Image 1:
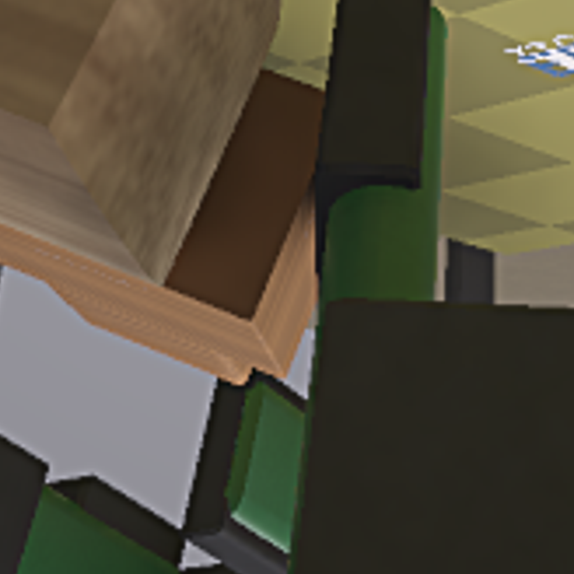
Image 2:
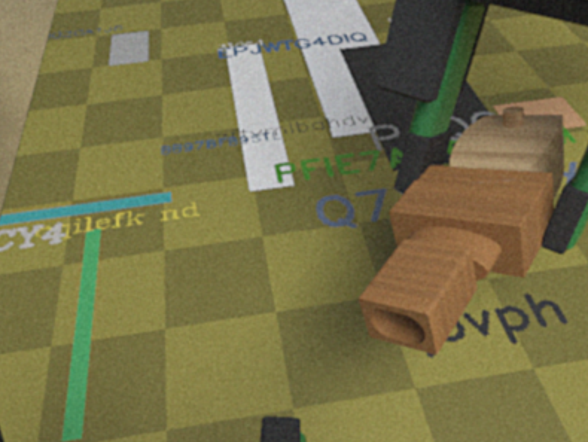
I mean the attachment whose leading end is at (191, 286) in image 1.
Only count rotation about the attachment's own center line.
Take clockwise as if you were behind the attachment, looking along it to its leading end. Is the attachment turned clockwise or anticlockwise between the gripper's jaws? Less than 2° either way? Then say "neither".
Clockwise
